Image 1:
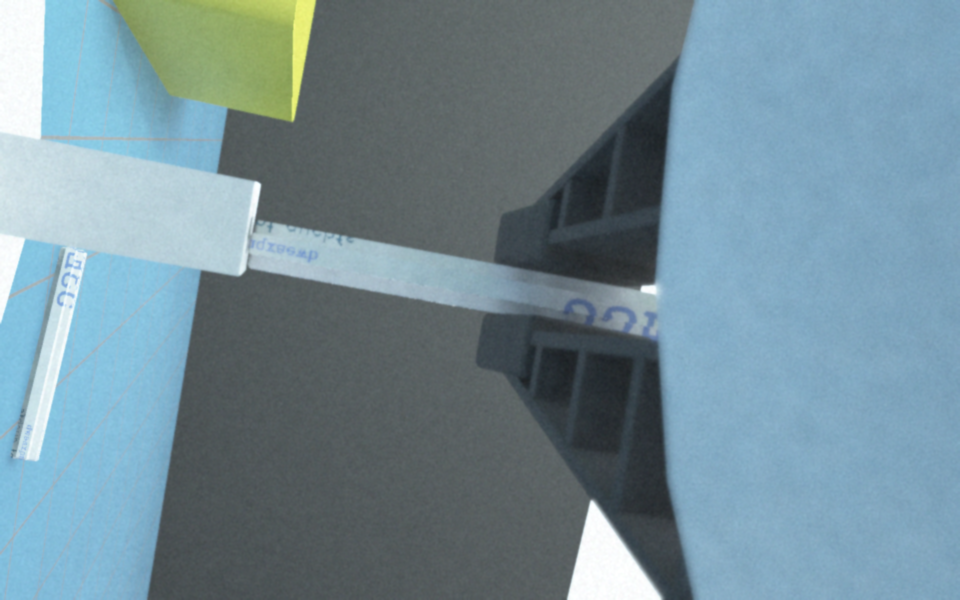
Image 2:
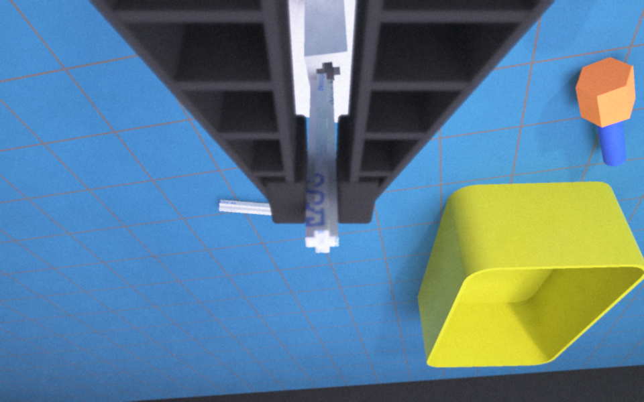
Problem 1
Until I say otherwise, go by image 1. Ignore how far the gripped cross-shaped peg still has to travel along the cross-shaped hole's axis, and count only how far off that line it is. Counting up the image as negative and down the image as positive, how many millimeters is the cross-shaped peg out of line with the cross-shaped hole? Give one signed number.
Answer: +2.4 mm
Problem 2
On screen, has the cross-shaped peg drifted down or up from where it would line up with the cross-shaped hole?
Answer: Down
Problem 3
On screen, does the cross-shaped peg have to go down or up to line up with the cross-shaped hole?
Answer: Up
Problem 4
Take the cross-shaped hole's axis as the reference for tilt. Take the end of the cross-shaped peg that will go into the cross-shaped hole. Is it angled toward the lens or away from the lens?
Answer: Away from the lens
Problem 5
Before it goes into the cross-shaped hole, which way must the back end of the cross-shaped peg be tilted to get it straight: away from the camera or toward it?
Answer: The back end must be tilted 10° away from the camera.
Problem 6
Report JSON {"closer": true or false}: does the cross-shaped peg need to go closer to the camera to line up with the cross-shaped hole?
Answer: {"closer": true}
